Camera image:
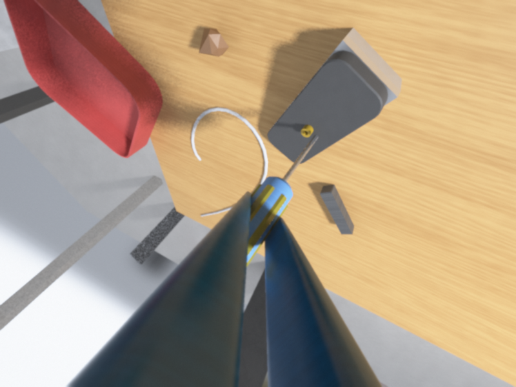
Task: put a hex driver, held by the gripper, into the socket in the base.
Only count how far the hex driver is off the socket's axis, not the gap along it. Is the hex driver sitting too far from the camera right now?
No
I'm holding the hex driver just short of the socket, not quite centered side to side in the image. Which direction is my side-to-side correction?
Leftward.
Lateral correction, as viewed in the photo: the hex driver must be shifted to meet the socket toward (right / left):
Left
